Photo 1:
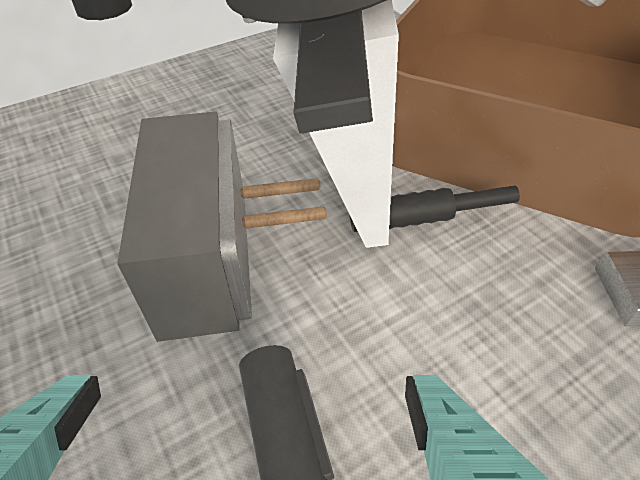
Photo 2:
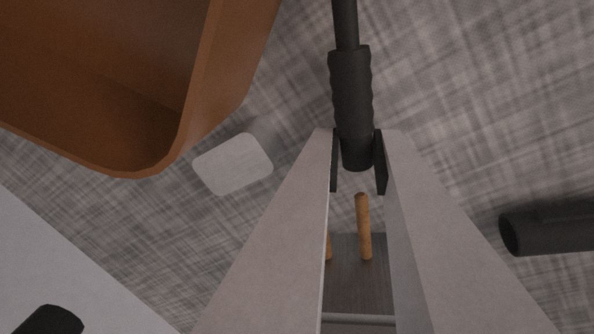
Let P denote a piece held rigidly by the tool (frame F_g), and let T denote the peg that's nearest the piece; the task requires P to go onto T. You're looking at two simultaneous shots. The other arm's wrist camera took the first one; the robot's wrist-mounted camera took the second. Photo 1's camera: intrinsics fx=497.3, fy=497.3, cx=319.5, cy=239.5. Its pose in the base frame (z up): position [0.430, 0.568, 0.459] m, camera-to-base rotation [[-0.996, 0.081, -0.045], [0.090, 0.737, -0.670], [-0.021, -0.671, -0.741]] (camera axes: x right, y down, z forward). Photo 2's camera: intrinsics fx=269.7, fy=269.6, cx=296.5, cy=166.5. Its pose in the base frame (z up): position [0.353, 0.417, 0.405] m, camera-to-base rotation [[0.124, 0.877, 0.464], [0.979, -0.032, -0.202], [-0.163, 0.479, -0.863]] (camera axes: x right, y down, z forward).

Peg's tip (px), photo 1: [326, 212]
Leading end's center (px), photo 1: [351, 218]
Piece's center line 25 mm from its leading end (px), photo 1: [408, 209]
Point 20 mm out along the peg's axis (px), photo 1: [373, 207]
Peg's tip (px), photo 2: [360, 193]
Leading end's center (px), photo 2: [357, 164]
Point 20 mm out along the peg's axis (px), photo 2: [356, 149]
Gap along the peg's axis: 1.1 cm
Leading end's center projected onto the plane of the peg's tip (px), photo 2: [359, 186]
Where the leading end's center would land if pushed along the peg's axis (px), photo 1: [326, 221]
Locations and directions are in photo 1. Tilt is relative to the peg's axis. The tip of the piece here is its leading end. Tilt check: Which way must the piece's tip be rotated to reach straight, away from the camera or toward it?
The tip must be rotated 2° toward the camera.
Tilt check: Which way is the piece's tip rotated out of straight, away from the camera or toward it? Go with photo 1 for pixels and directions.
The tip is rotated 2° away from the camera.
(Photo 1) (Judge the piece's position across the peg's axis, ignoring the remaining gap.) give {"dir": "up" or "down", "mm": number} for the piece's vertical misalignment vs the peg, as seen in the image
{"dir": "down", "mm": 4}
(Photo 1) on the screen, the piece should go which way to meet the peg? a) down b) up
b
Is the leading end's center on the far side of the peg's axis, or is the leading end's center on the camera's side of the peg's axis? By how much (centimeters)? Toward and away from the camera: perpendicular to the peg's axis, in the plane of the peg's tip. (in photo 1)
0.4 cm to the far side
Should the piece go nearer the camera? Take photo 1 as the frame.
Yes
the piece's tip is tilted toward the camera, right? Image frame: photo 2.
no
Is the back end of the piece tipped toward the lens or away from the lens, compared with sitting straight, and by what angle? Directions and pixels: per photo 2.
Toward the lens, 2°
